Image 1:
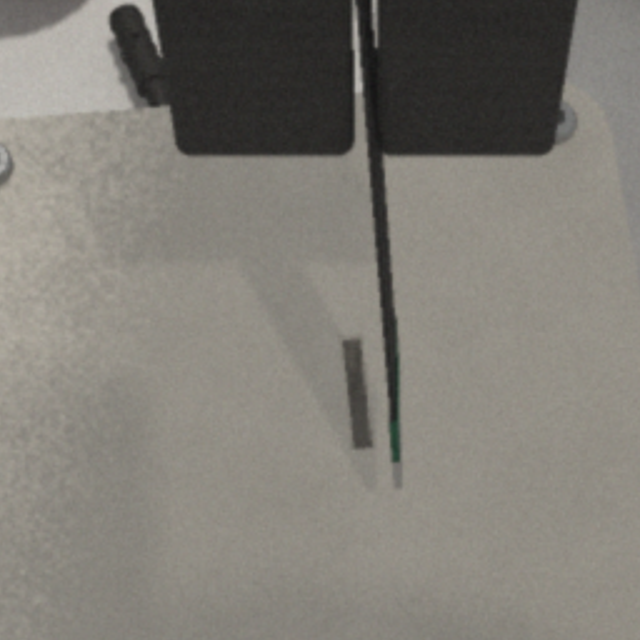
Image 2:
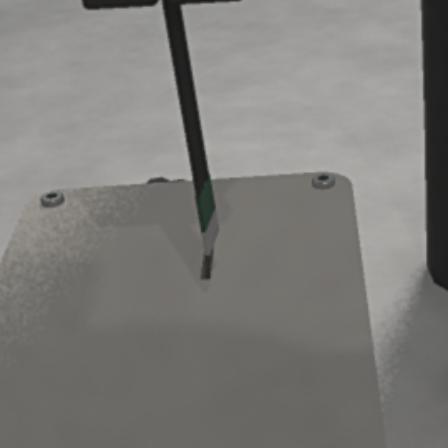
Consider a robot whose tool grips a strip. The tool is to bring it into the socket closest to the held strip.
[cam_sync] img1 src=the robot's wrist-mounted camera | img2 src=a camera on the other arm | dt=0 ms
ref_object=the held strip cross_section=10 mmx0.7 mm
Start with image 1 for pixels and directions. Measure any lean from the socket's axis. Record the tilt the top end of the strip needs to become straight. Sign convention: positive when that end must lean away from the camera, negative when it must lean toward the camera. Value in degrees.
-5°

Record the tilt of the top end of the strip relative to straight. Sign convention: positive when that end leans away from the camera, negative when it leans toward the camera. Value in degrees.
5°

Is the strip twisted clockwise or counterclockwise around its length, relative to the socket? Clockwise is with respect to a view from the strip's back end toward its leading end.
clockwise

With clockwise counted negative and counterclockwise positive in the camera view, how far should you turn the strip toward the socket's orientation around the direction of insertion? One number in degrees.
+6°

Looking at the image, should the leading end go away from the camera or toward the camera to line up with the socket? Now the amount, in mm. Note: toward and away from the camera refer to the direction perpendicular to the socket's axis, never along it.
away, 9 mm

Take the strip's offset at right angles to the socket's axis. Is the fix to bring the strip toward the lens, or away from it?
Away from the lens, 9 mm.

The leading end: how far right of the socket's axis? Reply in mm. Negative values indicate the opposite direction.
+4

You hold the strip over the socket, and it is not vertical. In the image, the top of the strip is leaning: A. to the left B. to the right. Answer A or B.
A

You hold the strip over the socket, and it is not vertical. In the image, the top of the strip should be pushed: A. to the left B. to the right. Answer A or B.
B
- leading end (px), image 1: (397, 435)
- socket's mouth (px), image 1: (357, 391)
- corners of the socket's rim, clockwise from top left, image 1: (342, 338), (360, 336), (372, 446), (353, 447)
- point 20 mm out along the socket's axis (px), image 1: (359, 272)
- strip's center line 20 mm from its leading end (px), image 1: (386, 289)
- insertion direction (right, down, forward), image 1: [-0.01, 0.39, 0.92]
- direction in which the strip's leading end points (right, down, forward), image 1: [0.06, 0.47, 0.88]
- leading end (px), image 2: (212, 242)
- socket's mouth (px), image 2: (207, 261)
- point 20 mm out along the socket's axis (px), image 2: (193, 157)
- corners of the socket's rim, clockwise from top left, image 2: (204, 246), (213, 245), (210, 278), (200, 278)
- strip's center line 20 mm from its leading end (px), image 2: (192, 124)
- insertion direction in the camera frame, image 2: [0.08, 0.85, 0.52]
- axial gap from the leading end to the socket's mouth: 9 mm
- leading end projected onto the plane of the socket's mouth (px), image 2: (218, 289)
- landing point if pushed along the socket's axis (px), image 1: (395, 482)

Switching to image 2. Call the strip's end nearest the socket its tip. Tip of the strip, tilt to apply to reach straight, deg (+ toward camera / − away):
-6°

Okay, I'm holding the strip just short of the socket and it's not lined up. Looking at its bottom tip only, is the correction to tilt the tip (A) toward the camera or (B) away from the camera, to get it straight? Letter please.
B
